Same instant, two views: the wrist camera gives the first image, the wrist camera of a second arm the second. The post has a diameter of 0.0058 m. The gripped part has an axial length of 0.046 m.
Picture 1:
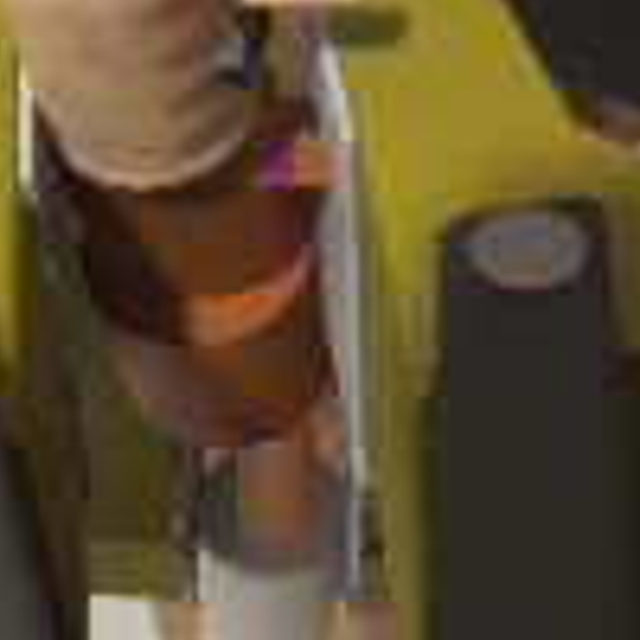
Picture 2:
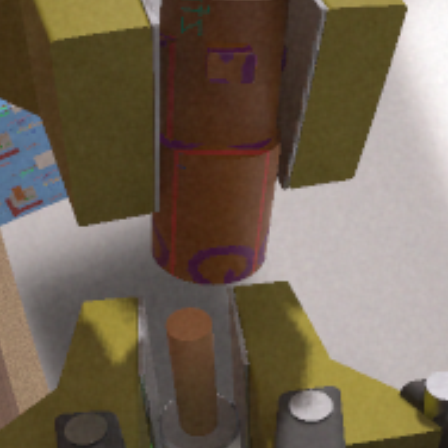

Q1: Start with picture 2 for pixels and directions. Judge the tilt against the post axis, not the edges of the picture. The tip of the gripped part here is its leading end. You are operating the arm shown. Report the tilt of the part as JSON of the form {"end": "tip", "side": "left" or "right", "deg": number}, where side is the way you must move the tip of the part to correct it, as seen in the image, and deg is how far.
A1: {"end": "tip", "side": "right", "deg": 7}
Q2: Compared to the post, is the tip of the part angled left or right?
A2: Left.
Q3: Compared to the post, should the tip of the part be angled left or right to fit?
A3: Right.
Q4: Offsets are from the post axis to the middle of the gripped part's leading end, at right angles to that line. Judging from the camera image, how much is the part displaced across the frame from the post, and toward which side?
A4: 3.1 mm toward the right
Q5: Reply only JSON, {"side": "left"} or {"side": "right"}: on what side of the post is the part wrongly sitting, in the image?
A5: {"side": "right"}
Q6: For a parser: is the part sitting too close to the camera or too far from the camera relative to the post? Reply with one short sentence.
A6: It is too far from the camera.
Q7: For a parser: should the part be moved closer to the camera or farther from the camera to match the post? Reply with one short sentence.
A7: It should be moved closer to the camera.
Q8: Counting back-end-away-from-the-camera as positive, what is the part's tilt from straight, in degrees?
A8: 2 degrees
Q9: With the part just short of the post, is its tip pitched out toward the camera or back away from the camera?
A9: Out toward the camera
